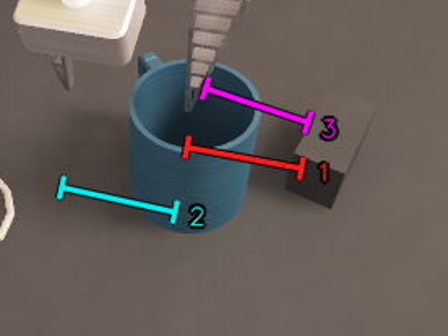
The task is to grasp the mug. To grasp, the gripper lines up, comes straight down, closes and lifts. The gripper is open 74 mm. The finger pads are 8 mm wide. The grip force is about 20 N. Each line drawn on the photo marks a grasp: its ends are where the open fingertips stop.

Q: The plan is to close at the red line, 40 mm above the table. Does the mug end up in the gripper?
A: Yes.
